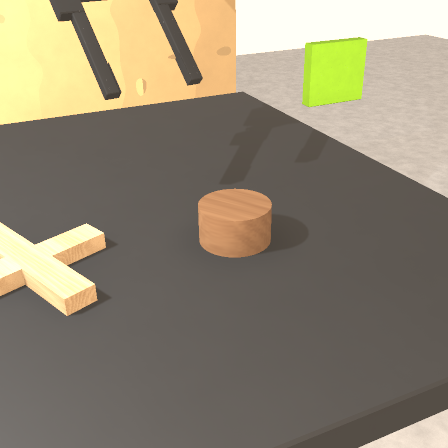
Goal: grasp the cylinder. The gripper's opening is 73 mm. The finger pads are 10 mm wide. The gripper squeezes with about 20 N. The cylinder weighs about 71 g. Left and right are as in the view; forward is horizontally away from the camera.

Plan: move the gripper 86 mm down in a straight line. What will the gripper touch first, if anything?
Nothing
